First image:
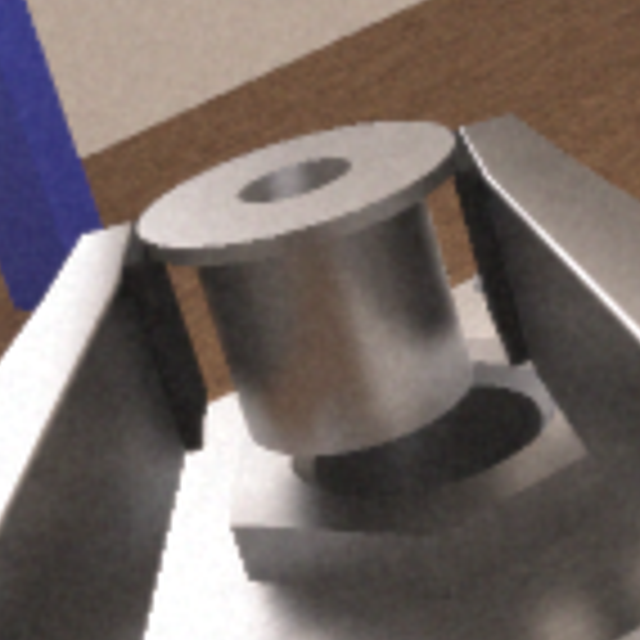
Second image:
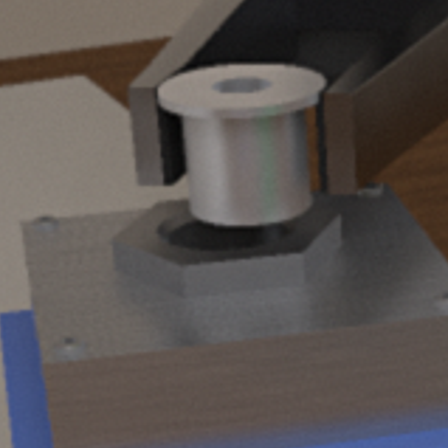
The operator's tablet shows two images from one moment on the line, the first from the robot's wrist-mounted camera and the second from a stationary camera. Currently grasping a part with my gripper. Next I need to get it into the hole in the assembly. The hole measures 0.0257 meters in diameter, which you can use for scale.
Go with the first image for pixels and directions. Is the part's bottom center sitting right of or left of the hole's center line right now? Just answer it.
Left
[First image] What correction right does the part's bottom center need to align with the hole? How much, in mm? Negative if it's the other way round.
6
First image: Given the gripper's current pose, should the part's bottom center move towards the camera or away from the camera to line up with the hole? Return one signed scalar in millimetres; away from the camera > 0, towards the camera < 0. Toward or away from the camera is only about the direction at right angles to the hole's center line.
0
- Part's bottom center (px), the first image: [359, 397]
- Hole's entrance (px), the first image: [421, 424]
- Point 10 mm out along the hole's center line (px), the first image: [397, 342]
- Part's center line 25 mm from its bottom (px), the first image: [295, 183]
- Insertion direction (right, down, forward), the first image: [0.29, 0.92, 0.28]
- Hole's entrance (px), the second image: [227, 226]
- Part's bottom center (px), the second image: [250, 205]
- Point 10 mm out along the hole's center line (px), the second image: [223, 180]
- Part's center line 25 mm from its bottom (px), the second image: [242, 87]
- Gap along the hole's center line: 5 mm
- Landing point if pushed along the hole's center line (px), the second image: [252, 227]
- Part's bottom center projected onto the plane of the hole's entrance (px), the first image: [371, 437]
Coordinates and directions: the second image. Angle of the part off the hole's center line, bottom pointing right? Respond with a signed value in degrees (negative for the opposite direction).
0
